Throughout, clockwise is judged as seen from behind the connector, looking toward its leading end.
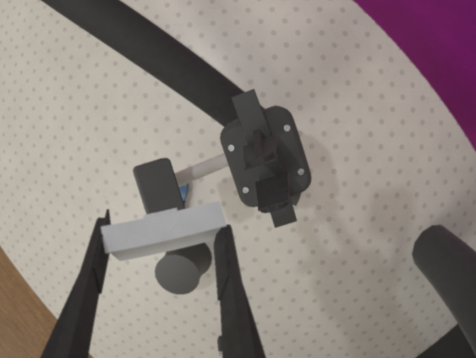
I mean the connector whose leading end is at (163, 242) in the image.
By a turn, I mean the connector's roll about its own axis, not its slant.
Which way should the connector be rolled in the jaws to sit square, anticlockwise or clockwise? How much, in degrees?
clockwise, 16°
